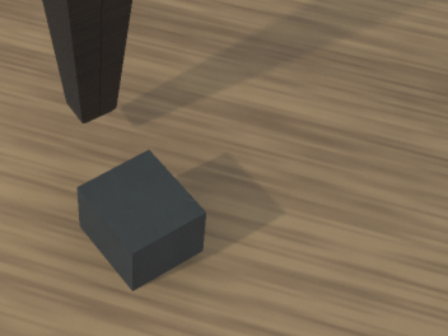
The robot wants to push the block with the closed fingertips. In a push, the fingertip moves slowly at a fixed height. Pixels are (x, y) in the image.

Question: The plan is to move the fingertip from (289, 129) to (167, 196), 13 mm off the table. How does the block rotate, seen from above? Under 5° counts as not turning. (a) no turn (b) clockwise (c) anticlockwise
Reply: a
